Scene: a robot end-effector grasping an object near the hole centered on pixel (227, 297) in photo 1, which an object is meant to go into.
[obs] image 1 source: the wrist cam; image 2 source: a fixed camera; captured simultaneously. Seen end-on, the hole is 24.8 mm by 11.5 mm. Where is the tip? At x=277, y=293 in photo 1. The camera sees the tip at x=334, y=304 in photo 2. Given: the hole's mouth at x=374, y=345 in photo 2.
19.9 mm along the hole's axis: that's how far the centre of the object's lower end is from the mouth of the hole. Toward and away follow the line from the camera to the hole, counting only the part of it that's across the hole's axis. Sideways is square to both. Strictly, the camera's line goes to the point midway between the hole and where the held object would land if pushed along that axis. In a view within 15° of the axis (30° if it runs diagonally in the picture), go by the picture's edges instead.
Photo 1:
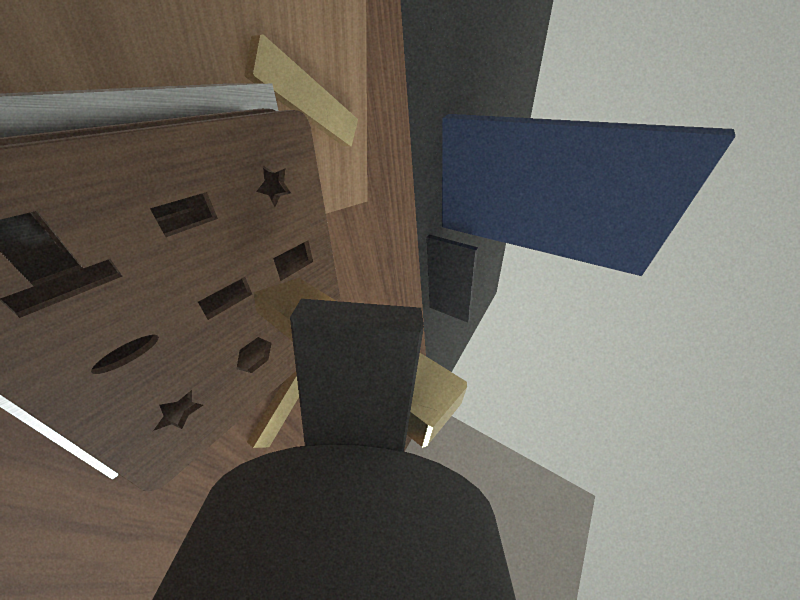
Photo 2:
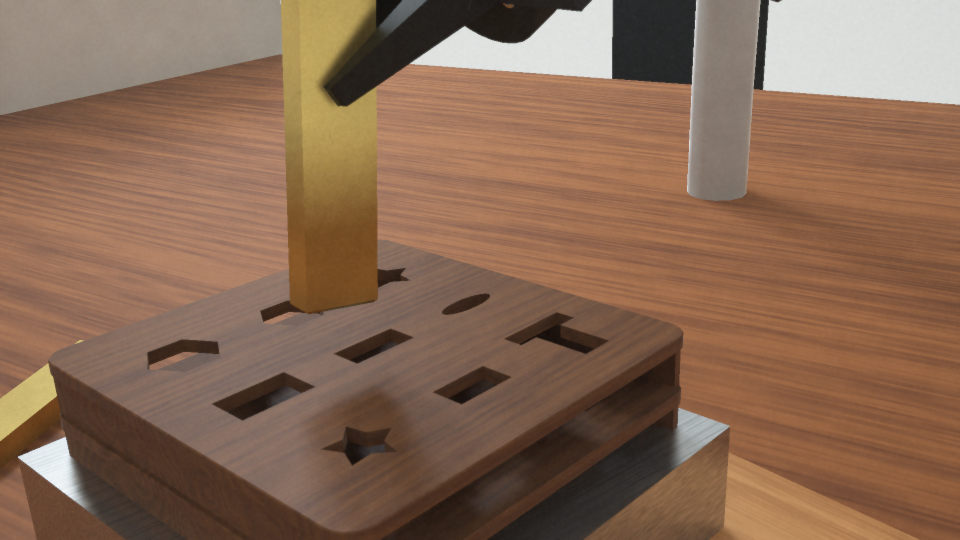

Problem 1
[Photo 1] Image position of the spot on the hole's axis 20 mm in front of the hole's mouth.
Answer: x=251, y=311

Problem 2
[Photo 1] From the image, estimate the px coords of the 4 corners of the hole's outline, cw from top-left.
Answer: x=197, y=301, x=245, y=276, x=252, y=294, x=207, y=320

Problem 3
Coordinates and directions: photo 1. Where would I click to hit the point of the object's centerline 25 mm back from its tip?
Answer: x=307, y=314

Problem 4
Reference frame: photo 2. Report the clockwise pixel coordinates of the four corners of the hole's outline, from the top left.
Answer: x=333, y=353, x=390, y=328, x=414, y=337, x=357, y=363

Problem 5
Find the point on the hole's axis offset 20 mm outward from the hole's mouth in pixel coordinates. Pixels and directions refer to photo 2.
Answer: x=369, y=288

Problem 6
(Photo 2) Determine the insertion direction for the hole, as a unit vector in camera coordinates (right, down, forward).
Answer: [0.04, 0.93, 0.36]

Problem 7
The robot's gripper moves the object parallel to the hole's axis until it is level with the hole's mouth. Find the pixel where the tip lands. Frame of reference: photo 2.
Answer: x=339, y=362

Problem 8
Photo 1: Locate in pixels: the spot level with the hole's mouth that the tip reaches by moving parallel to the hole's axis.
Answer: x=253, y=281

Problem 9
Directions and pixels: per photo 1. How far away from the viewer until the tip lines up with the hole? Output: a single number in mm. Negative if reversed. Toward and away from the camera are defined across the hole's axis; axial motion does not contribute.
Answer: -7

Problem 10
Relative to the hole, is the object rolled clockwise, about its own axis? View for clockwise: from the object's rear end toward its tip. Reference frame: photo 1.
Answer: yes

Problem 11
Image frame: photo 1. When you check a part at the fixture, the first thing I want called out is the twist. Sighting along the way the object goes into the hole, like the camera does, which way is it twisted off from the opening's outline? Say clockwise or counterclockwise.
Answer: clockwise

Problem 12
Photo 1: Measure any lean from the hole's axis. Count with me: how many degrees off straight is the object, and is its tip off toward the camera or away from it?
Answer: 2 degrees, away from the camera.

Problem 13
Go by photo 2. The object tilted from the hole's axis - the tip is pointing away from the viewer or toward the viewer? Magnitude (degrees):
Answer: 5° toward

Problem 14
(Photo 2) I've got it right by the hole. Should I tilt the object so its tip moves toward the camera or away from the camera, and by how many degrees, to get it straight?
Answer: Tip away from the camera, 5°

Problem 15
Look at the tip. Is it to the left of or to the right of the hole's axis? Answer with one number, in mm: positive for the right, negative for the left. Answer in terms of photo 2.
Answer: -11
